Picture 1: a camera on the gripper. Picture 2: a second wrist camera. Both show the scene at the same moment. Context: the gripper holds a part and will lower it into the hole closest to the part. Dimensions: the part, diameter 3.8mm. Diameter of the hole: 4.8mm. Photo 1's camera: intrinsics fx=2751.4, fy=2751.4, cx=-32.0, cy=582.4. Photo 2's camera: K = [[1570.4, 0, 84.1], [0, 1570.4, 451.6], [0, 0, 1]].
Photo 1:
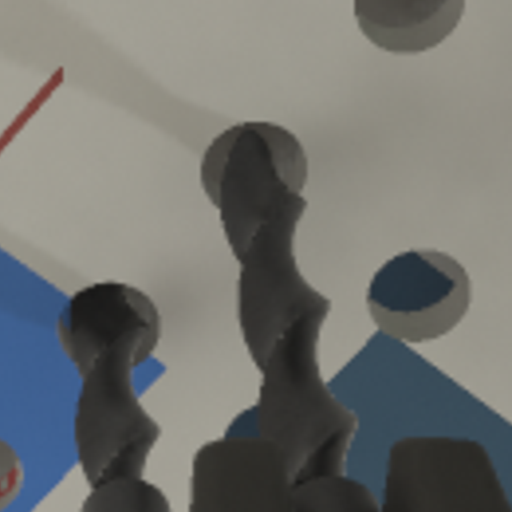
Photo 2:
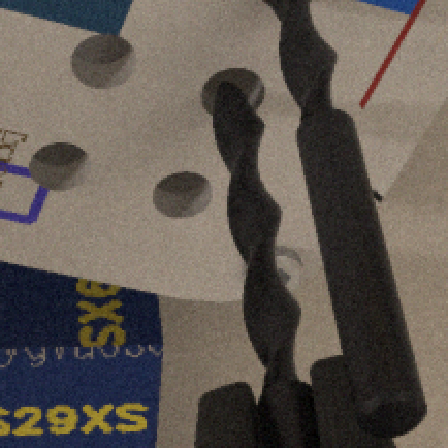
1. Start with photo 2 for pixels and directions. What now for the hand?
It's lined up and straight, so push it straight in.
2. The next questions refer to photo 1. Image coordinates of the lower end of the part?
[255, 166]
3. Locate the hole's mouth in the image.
[254, 170]
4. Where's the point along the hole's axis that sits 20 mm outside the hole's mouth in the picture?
[298, 388]
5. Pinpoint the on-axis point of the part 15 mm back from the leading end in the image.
[287, 323]
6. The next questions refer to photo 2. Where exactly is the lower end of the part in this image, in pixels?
[234, 98]
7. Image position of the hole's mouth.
[232, 94]
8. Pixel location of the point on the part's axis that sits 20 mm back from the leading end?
[267, 287]
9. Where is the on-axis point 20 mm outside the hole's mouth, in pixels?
[266, 283]
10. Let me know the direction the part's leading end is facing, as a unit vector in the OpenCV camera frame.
[-0.05, -0.77, 0.64]
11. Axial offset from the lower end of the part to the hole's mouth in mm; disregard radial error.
0 mm
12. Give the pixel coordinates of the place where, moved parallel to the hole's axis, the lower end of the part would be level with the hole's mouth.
[233, 97]
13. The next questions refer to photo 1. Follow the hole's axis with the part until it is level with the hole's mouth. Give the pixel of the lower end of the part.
[254, 164]
